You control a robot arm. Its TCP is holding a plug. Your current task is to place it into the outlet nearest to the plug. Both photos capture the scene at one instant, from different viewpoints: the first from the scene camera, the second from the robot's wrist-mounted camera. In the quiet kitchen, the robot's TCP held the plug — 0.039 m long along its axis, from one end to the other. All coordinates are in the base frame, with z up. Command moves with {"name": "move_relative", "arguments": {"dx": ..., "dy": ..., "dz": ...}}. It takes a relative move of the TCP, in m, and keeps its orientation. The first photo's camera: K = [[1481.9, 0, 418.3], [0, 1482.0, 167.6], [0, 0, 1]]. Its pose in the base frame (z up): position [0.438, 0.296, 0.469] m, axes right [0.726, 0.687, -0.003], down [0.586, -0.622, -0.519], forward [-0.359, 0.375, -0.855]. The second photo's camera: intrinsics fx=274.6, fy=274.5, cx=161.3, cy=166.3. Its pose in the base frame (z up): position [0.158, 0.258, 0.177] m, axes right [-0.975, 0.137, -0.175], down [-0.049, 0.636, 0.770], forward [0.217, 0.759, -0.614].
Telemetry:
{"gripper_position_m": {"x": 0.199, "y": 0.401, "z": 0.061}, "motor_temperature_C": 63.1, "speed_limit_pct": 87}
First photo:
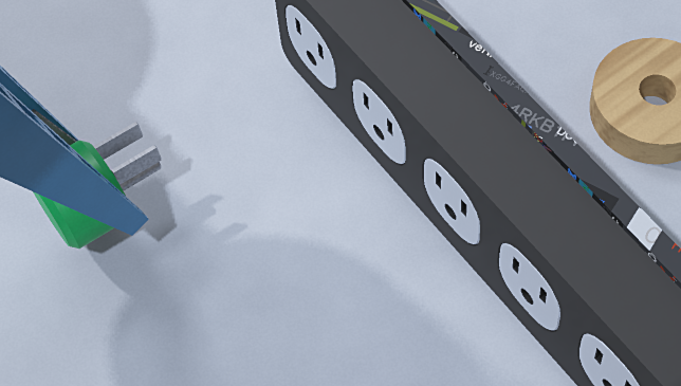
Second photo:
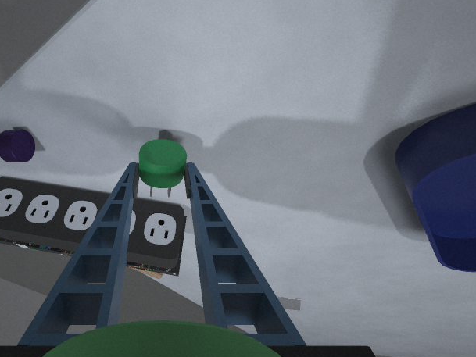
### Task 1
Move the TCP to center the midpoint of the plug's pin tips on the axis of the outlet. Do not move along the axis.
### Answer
{"name": "move_relative", "arguments": {"dx": -0.001, "dy": 0.000, "dz": 0.002}}
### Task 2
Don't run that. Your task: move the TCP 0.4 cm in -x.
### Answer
{"name": "move_relative", "arguments": {"dx": -0.004, "dy": 0.000, "dz": 0.000}}
